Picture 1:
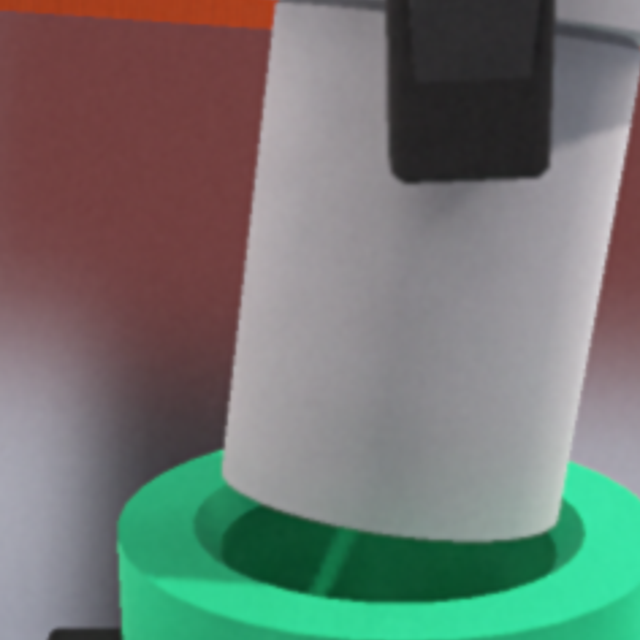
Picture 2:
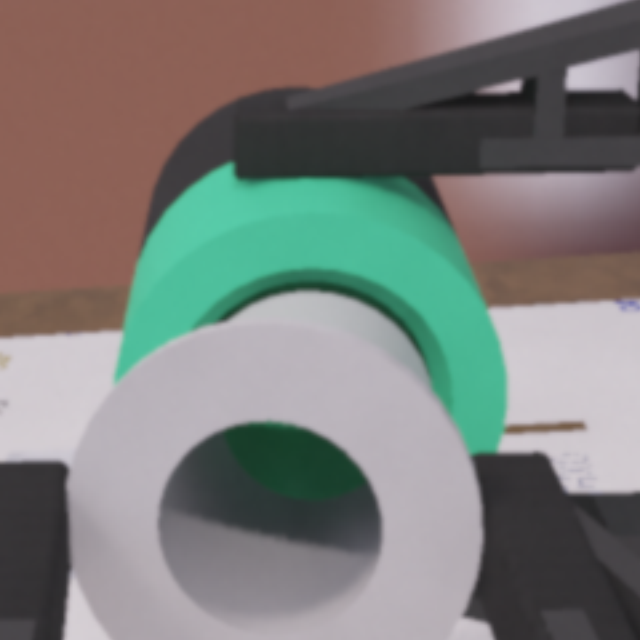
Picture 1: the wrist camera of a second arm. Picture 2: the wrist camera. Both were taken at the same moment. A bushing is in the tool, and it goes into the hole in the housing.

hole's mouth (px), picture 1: (388,520)
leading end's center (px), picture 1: (389,490)
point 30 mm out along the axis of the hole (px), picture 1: (401,45)
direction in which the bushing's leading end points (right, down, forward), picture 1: [-0.13, 0.94, 0.32]
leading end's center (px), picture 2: (309,414)
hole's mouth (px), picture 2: (309,405)
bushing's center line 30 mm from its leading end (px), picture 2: (271,522)
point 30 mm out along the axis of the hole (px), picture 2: (323,558)
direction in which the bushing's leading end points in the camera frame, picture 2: [0.16, -0.30, 0.94]
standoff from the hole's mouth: 2.1 mm
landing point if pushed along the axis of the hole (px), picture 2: (309,405)
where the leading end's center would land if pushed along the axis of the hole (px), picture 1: (388,520)
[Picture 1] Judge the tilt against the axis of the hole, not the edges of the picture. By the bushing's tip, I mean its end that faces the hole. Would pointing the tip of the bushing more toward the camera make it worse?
Yes
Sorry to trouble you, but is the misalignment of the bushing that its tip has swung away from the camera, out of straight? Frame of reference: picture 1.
No
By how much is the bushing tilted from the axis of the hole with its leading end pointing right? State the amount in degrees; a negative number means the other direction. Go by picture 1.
-7
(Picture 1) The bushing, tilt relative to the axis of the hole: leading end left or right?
left
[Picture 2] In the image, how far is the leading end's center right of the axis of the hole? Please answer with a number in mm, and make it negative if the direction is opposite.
0.0
